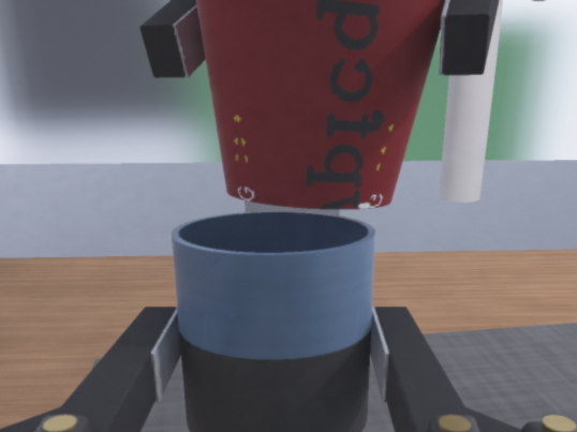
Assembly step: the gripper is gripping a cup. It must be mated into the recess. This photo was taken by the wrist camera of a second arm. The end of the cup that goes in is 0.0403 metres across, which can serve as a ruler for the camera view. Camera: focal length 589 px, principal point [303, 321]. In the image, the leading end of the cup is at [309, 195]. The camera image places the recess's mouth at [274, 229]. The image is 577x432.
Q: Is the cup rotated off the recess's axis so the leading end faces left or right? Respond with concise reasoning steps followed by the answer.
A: Leading end at [309, 195]
30 mm back along its center line: [317, 62]
If it were straight, that would be at [309, 62]
The difference has a component of 7.6 px right
At about 4.38 px/mm, that's 7.6 / 4.38 = 1.7 mm
Its rear end leans asin(1.7 / 30) = 3° that way, so its leading end points left
Answer: left
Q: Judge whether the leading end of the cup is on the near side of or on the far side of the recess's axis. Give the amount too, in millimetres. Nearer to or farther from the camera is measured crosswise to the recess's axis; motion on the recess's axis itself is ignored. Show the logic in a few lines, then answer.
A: Leading end at [309, 195], recess at [274, 229]
Gap along the axis ≈ 5.3 mm
Pushed straight in, it lands at [309, 216]
Its miss has a component of 12.5 px to the far side
Scale that way ≈ 0.85 px/mm
Offset = 12.5 / 0.85 = 14.7 mm
Answer: far side, 14.7 mm
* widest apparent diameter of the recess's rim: 190 px
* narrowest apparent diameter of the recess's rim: 41 px
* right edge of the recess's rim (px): [368, 229]
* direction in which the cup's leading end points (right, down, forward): [-0.06, 0.94, 0.34]
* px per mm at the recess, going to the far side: 0.9
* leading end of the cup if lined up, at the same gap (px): [273, 206]
